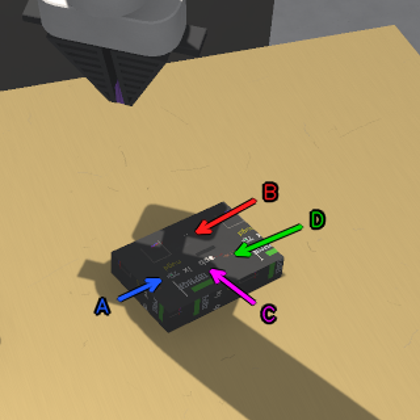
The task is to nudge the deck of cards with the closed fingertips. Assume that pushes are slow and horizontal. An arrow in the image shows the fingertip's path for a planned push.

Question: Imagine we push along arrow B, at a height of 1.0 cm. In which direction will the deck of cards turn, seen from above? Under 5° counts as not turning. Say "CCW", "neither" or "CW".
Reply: CCW
